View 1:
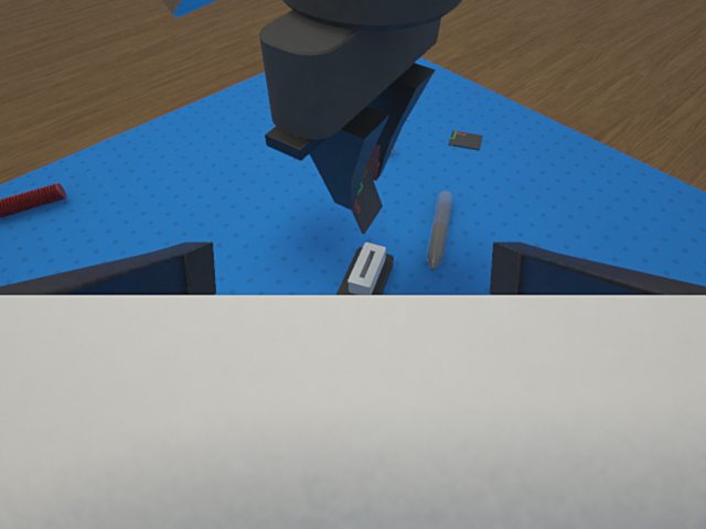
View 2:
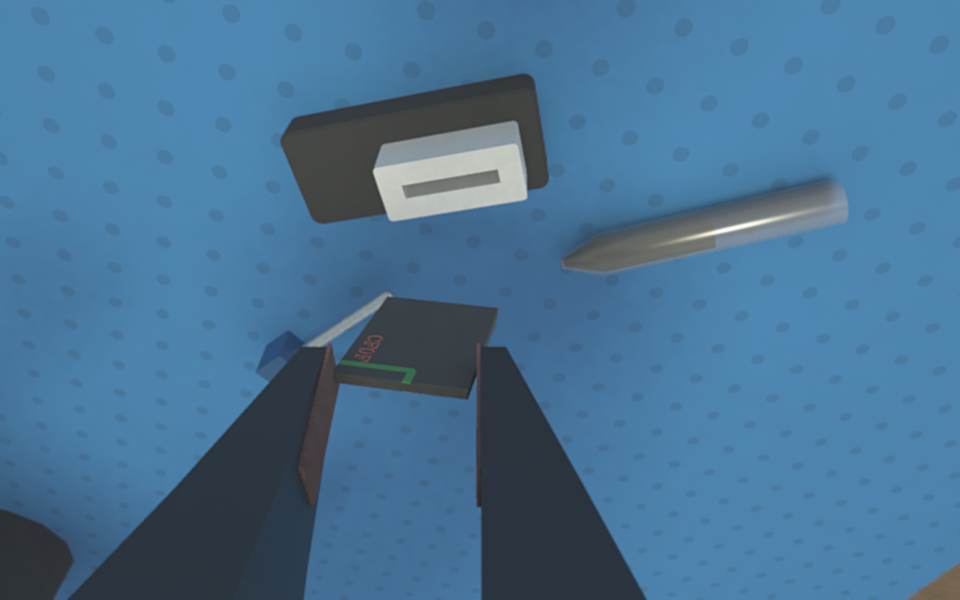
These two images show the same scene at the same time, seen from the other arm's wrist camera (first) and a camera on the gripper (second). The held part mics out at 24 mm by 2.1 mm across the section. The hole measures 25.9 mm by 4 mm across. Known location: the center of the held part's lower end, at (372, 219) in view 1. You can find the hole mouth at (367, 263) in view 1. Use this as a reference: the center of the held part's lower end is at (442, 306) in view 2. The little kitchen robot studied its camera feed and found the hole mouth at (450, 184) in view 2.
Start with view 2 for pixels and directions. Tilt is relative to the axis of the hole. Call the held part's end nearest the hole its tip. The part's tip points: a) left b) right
b
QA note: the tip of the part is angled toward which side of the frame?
Right
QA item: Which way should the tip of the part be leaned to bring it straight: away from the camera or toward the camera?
The tip should be leaned 12° toward the camera.
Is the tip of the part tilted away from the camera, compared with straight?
Yes
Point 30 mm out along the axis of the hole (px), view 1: (367, 236)
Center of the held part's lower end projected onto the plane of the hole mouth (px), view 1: (372, 264)
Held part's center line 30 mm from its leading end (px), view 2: (401, 380)
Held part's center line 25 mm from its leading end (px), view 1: (361, 192)
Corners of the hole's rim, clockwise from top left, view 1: (370, 250), (375, 251), (364, 278), (358, 276)
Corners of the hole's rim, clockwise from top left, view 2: (401, 185), (497, 169), (500, 182), (405, 198)
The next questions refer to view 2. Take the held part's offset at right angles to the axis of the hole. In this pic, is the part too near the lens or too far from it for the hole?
Too far
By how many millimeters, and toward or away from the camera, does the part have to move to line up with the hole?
3.0 mm toward the camera.
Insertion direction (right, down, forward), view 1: [0.03, 0.60, 0.80]
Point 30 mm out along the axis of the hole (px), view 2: (442, 248)
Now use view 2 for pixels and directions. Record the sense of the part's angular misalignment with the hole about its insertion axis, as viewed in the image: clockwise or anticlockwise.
clockwise
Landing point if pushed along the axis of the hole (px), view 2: (455, 194)
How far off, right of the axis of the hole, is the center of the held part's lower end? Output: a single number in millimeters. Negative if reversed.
1.7
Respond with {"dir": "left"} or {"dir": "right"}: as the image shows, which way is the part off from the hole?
{"dir": "right"}
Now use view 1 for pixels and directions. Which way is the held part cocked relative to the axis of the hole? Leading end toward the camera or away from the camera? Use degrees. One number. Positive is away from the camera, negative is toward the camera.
1
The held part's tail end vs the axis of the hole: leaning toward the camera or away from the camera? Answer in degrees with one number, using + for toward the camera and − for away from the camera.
1
